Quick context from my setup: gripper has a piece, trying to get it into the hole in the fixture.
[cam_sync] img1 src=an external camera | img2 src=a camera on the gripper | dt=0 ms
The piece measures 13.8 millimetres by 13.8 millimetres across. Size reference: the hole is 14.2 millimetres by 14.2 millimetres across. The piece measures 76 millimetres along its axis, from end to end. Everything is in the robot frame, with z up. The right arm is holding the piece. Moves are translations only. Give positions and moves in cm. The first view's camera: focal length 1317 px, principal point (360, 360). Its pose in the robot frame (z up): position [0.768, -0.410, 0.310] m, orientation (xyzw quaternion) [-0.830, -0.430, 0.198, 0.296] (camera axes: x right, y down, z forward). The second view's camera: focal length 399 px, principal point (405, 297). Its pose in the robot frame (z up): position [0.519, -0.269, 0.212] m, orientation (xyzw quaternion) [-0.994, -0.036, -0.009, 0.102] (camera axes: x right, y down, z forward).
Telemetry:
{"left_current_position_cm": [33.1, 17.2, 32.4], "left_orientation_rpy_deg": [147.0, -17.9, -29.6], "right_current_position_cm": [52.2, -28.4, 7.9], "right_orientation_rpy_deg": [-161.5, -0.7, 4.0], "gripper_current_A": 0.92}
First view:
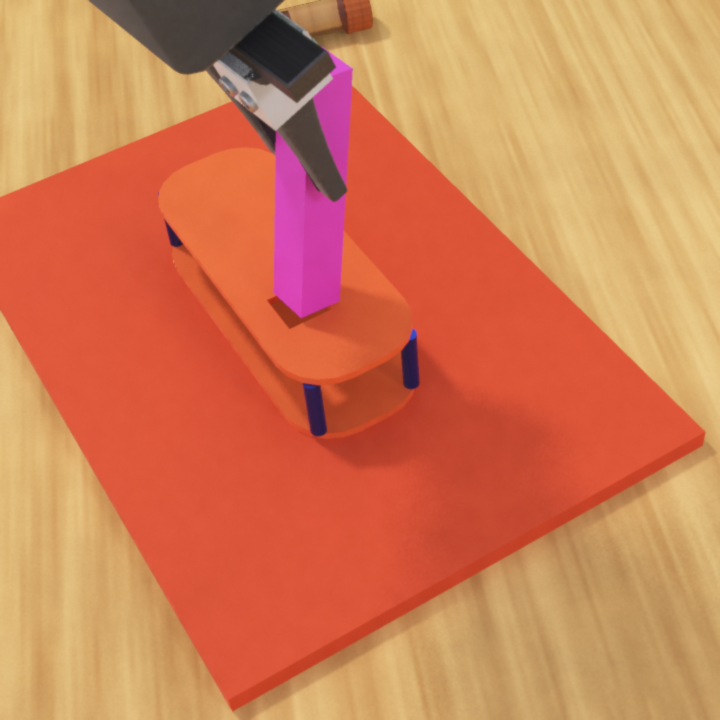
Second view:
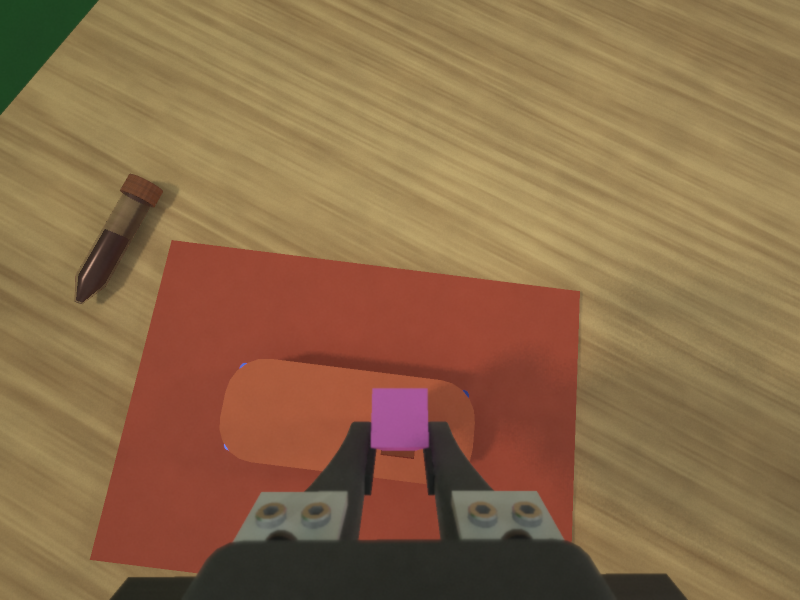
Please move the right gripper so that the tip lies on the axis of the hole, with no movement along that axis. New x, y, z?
[52.2, -28.7, 7.9]
